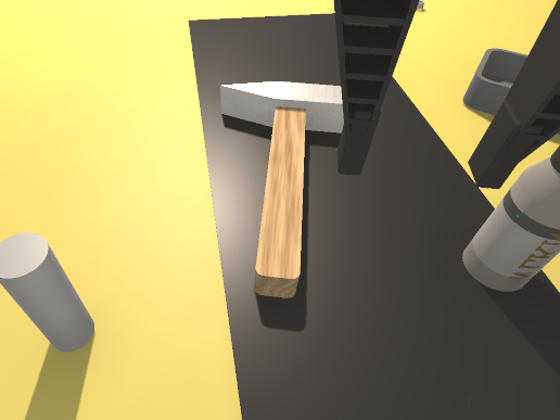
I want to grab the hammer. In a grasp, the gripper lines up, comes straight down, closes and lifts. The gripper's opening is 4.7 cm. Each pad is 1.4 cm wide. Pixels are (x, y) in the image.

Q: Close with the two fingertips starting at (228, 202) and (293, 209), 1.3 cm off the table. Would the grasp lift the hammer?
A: No.
